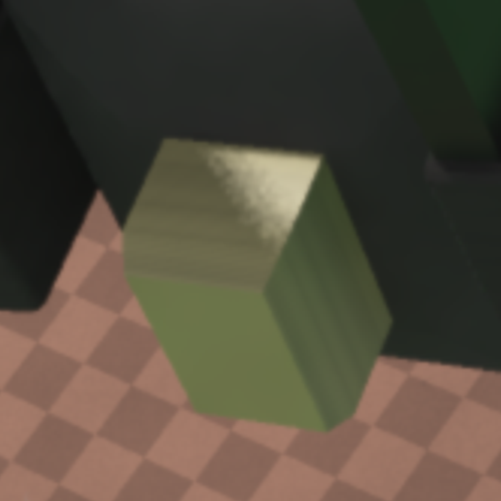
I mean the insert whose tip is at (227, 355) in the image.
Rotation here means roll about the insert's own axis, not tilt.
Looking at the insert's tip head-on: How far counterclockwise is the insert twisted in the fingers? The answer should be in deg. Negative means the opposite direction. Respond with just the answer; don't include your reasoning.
-6
